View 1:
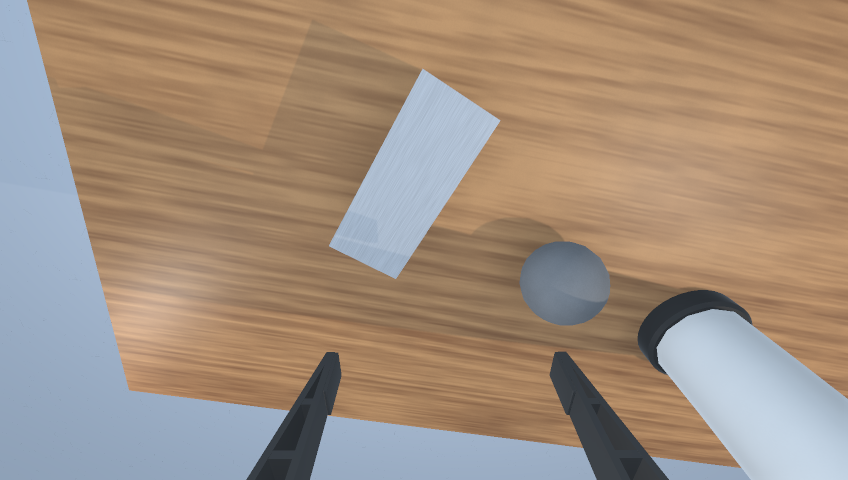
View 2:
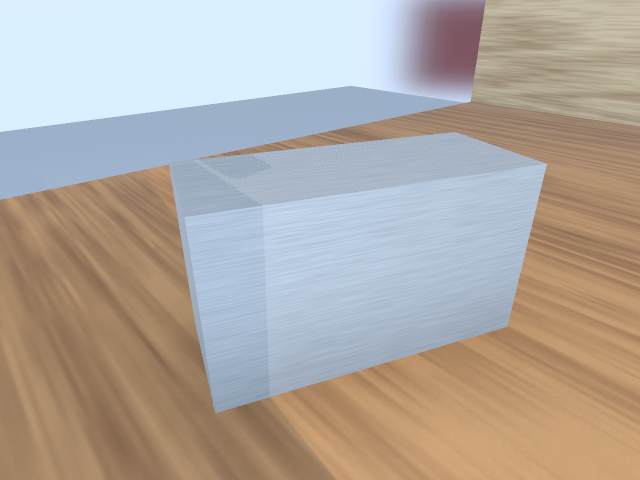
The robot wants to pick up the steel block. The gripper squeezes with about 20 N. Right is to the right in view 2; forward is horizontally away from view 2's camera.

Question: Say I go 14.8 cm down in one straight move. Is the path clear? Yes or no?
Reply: No
